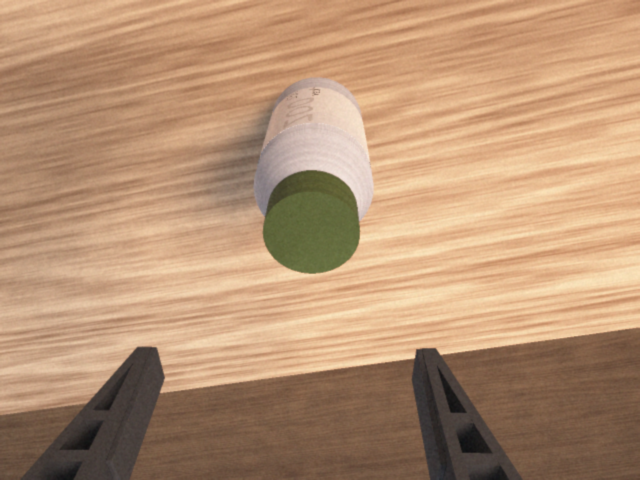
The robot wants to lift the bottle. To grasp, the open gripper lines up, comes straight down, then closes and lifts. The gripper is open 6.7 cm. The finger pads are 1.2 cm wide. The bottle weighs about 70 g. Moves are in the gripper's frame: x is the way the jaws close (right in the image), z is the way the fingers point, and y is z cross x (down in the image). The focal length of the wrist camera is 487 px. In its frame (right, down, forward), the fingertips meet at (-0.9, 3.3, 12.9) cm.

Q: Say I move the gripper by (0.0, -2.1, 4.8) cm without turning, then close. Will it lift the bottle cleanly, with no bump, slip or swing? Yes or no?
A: Yes
